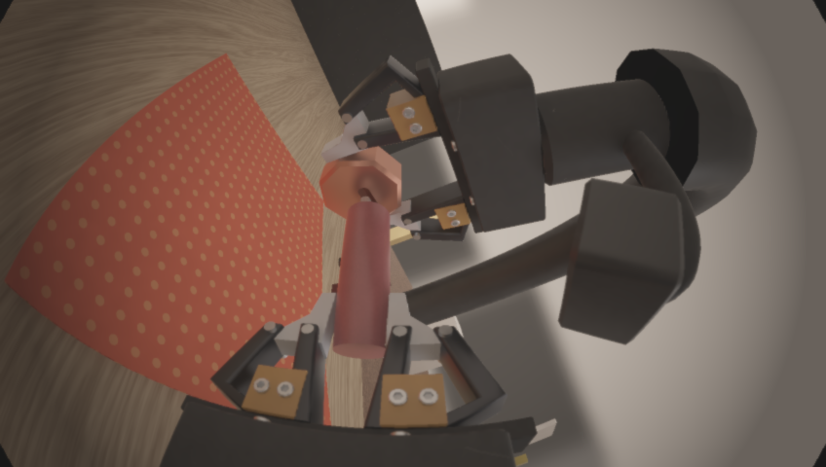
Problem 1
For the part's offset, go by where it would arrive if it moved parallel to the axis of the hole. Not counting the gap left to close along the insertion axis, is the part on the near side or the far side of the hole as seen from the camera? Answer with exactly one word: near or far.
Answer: far
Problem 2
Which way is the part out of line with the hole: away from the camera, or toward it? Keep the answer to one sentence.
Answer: It is out of line away from the camera.
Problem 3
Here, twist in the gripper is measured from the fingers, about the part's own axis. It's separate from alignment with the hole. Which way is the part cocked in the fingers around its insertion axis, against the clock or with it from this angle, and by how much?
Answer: Against the clock, 16°
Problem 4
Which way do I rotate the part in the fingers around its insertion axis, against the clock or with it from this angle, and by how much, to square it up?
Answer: With the clock, 16°
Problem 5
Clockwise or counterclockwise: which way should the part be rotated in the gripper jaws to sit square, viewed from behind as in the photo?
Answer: Clockwise
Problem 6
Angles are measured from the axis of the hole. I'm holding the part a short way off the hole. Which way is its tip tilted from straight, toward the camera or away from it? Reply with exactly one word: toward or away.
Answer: toward
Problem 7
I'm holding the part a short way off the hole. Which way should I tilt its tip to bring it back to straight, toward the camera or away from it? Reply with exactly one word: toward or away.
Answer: away
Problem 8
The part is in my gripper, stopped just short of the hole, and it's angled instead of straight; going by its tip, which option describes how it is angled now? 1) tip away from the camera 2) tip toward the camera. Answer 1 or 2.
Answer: 2
